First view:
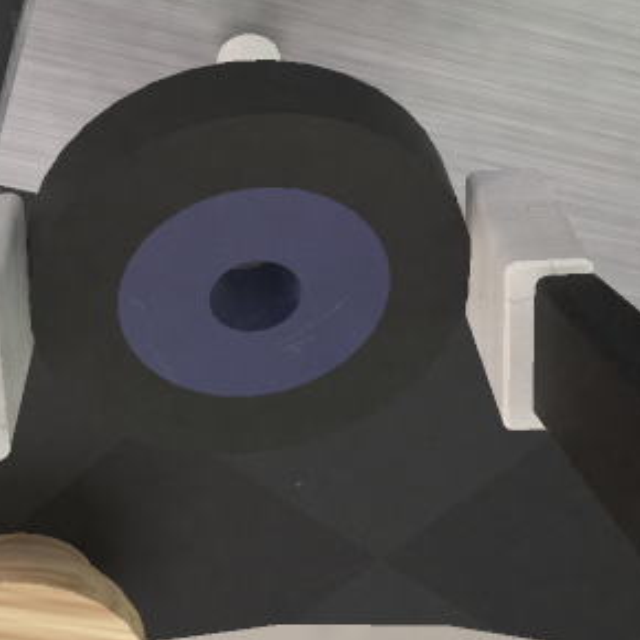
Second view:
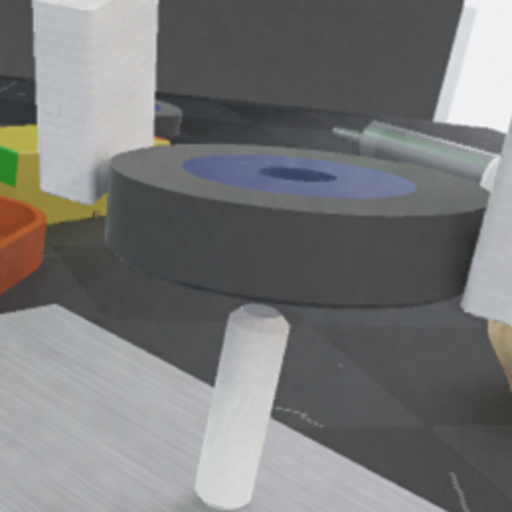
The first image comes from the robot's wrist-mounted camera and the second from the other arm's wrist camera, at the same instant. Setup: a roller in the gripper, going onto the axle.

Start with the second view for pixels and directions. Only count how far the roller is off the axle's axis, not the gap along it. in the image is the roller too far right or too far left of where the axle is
too far right

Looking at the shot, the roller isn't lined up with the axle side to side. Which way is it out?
Right

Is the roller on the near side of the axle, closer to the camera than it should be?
Yes

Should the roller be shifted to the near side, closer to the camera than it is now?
No

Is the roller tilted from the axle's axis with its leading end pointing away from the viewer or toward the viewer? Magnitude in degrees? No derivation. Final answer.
Toward, 2.4 deg

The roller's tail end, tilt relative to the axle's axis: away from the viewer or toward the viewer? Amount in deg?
Away, 2.4 deg

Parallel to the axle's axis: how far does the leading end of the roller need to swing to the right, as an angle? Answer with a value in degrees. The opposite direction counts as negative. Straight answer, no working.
-5.2
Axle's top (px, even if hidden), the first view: (257, 191)
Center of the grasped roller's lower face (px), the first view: (242, 235)
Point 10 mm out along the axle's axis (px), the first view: (260, 245)
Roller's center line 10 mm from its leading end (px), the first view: (254, 293)
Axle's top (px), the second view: (261, 311)
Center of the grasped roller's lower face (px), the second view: (287, 255)
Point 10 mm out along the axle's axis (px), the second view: (276, 239)
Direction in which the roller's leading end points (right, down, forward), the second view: [-0.07, 0.94, 0.34]
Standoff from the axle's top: 8 mm
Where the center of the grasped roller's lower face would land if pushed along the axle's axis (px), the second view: (274, 315)
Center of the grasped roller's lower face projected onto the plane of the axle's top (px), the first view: (240, 189)

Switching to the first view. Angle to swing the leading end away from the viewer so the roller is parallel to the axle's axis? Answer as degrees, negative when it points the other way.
0.9
